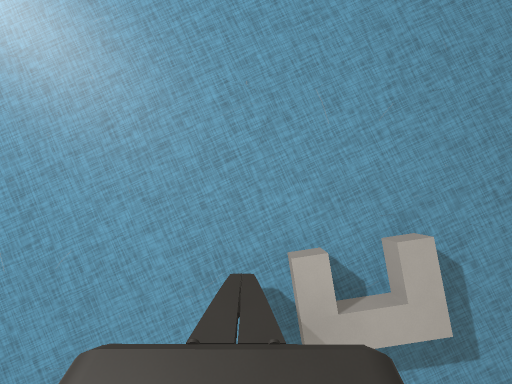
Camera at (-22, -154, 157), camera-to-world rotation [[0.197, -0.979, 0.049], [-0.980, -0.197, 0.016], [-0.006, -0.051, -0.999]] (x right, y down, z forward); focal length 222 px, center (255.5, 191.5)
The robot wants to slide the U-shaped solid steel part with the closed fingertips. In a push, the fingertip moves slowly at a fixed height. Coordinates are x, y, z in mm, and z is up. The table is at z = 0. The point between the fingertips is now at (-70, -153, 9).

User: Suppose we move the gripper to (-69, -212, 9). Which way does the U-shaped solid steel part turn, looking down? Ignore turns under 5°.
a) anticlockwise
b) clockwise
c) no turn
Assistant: c
